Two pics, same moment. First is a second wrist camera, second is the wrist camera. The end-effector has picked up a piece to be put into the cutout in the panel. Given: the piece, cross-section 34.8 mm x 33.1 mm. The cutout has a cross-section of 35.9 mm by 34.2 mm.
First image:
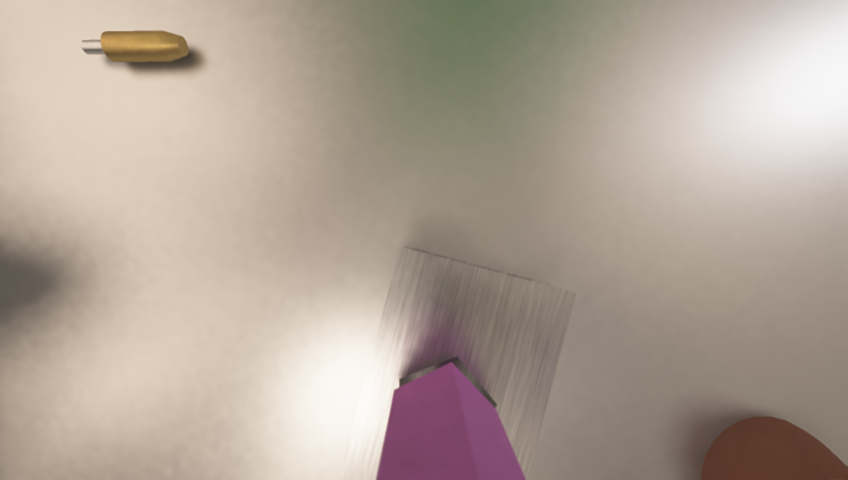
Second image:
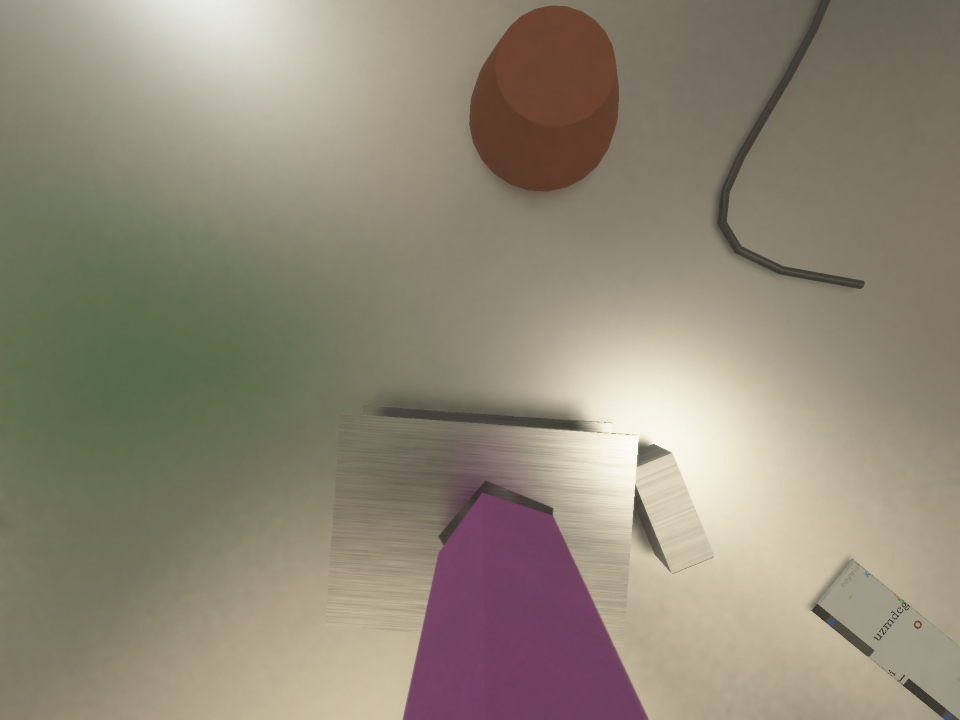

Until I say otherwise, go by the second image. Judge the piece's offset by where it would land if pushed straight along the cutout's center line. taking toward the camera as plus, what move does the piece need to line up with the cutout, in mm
+1.1 mm
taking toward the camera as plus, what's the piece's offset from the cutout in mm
-1.1 mm
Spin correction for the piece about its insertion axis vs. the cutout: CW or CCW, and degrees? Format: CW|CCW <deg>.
CW 4.1
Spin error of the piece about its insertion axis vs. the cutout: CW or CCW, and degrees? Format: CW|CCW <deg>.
CCW 4.1
